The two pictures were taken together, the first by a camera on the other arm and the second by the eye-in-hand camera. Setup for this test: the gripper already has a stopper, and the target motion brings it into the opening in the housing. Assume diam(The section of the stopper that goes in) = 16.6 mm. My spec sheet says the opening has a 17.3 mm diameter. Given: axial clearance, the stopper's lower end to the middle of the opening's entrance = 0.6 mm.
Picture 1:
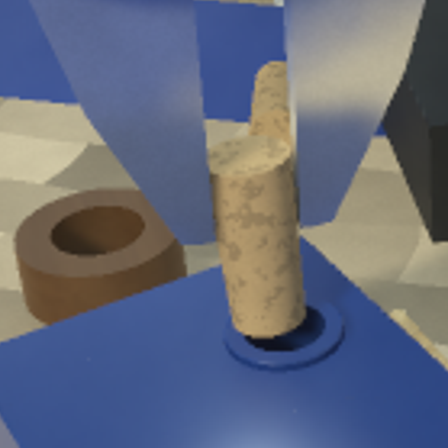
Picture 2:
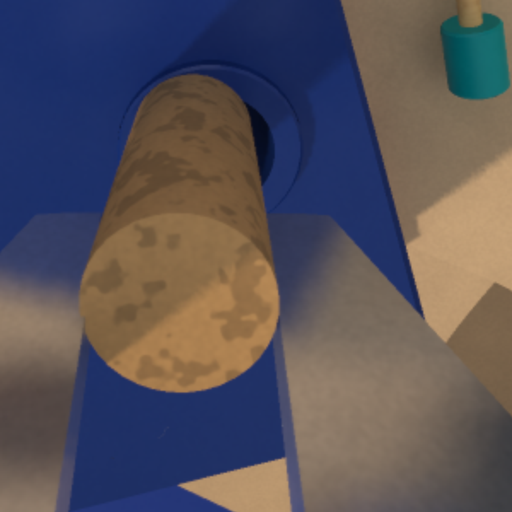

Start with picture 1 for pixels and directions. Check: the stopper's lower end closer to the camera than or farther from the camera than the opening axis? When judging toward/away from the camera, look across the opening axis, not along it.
Farther
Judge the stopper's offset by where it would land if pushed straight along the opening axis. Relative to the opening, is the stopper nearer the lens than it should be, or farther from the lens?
Farther
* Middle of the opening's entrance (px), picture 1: (283, 326)
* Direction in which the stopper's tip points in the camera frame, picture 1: [0.08, 0.89, 0.45]
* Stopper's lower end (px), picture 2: (192, 129)
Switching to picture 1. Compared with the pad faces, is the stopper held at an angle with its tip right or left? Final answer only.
Right
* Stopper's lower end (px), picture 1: (269, 316)
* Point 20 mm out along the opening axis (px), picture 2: (213, 240)
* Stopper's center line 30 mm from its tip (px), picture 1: (251, 190)
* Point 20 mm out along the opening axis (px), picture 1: (276, 245)
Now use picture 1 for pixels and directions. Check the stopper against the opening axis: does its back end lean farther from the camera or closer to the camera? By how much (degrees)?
Farther, 3°
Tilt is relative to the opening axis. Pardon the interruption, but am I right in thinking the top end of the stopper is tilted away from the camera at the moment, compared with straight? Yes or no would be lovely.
Yes
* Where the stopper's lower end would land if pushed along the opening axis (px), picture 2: (192, 127)
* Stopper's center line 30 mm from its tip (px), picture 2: (182, 255)
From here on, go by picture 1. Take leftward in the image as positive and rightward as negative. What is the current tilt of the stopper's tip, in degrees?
-2°
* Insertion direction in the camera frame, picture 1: [0.04, 0.87, 0.50]
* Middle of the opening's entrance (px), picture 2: (210, 152)
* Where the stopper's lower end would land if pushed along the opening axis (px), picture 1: (269, 318)
